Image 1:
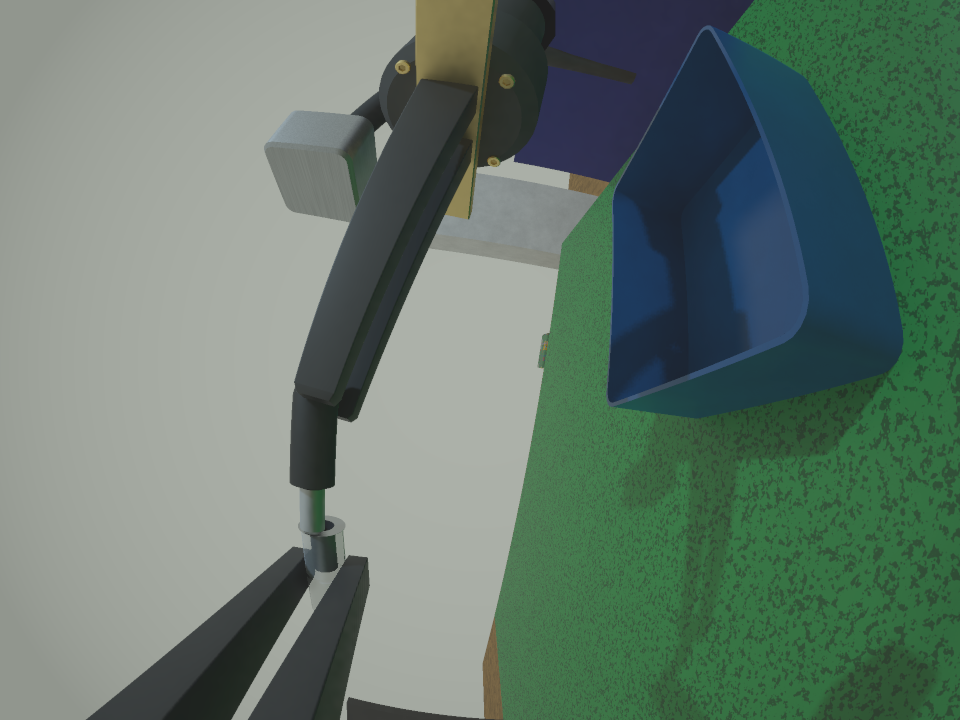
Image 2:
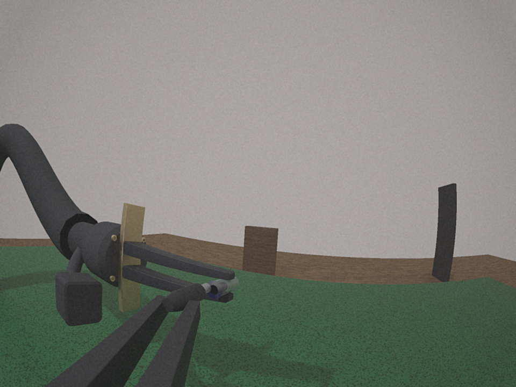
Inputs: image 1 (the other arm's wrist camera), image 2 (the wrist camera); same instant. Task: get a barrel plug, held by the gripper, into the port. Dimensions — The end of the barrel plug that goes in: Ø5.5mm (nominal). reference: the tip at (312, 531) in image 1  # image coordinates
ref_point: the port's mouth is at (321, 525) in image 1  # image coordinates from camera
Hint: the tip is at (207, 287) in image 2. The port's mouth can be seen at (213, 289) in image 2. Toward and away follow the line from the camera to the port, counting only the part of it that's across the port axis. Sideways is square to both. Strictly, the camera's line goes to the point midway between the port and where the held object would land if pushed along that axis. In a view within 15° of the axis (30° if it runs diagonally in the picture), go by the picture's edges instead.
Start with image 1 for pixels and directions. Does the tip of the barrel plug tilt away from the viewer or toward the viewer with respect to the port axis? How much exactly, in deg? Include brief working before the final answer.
If it were straight, the barrel plug would be seen about 63° from end-on
It's seen about 68° from end-on
Its rear end leans 68 - 63 = 5° away from the viewer, so its tip points toward the viewer
So: toward, 5°

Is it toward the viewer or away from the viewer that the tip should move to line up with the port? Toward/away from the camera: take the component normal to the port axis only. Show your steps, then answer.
Image 1: tip at (312, 531), port at (321, 525)
Image 2: tip at (207, 287), port at (213, 289)
Let g be the gap along the axis, d the offset away from image 1's camera, and s the offset to the right in image 1
s ≈ -2.2 mm
In image 1 it looks -1.2 mm out along the axis: 0.9 g + 0.45 d + 0.01 s = -1.2
In image 2 it looks 2.8 mm out along the axis: 0.57 g - 0.81 d + 0.1 s = 2.8
Solving: g = 0.4 mm, d = -3.4 mm
So: away

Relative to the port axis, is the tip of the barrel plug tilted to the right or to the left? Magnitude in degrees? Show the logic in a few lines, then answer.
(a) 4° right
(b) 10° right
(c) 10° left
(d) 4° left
Tip at (312, 531)
20 mm back along its center line: (313, 441)
If it were straight, that would be at (306, 442)
The difference has a component of 6.5 px to the right
At about 4.76 px/mm, that's 6.5 / 4.76 = 1.4 mm
Its rear end leans asin(1.4 / 20) = 4° that way, so its tip points to the left
So: d

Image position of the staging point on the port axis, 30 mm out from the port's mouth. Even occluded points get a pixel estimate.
(316, 393)

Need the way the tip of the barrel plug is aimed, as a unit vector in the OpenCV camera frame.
[-0.07, 0.99, -0.08]

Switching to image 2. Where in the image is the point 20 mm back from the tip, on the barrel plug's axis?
(188, 296)

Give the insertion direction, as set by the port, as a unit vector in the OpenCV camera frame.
[0.35, 0.21, 0.91]

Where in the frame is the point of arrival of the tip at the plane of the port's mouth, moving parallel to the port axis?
(207, 287)

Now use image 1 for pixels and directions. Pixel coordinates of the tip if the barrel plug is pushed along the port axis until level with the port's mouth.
(312, 532)
